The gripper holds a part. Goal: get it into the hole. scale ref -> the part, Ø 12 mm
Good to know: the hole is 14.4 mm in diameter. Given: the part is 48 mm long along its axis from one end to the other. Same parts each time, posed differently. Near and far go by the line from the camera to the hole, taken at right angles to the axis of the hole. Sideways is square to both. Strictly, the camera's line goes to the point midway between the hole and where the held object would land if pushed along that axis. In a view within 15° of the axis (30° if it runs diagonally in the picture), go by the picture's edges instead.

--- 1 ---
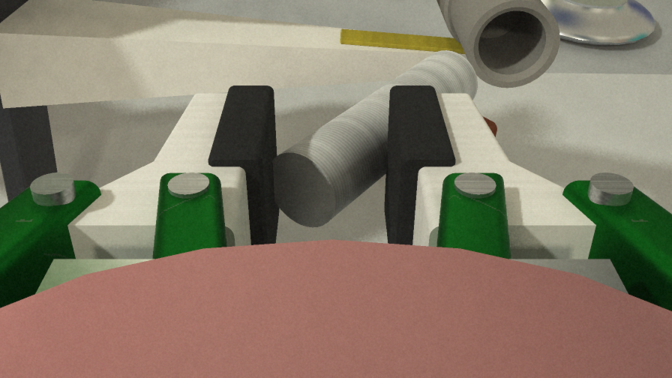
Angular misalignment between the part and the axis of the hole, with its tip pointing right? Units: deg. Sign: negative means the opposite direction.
29
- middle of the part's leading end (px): x=448, y=80
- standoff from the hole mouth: 17.1 mm

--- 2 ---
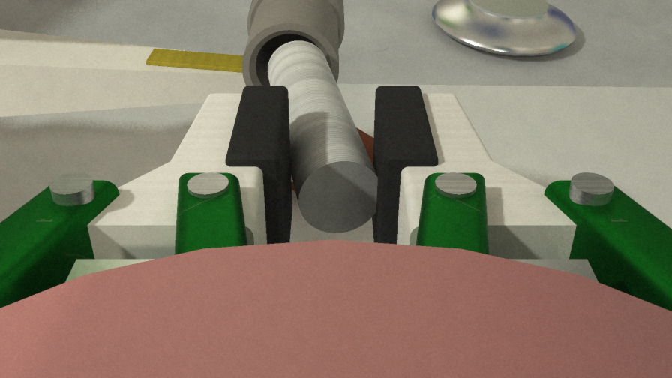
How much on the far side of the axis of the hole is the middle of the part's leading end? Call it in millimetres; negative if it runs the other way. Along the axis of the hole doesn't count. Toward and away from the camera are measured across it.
-1.2
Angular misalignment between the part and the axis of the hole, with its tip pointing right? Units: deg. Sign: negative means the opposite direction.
-9
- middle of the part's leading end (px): x=297, y=69
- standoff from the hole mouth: 2.2 mm
